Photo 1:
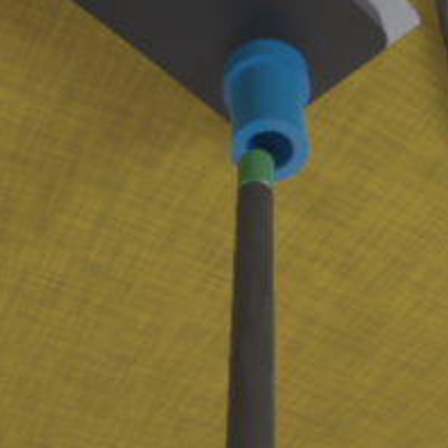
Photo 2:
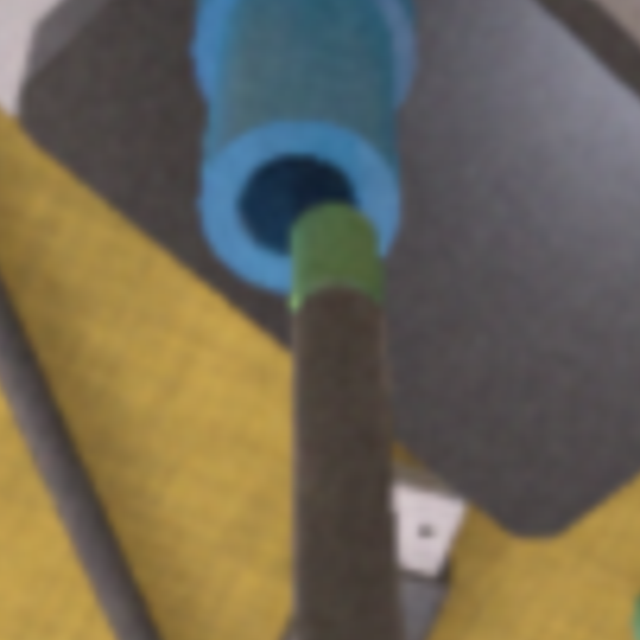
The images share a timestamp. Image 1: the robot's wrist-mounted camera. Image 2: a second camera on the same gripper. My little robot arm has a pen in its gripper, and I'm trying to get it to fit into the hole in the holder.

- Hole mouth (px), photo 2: (300, 208)
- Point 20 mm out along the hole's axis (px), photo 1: (271, 203)
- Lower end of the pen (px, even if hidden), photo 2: (335, 237)
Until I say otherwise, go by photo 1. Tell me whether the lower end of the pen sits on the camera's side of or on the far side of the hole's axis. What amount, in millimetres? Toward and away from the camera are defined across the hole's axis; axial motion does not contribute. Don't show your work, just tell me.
Camera's side, 0.3 mm
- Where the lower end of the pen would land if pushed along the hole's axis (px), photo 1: (255, 150)
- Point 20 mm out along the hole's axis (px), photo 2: (295, 340)
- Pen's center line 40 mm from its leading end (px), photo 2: (345, 539)
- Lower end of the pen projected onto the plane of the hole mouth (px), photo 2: (335, 209)
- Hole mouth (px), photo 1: (269, 151)
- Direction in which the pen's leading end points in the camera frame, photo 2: [-0.02, -0.60, 0.80]
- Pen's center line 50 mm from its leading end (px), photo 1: (252, 318)
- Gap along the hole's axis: 4.5 mm
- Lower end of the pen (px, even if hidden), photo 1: (255, 161)
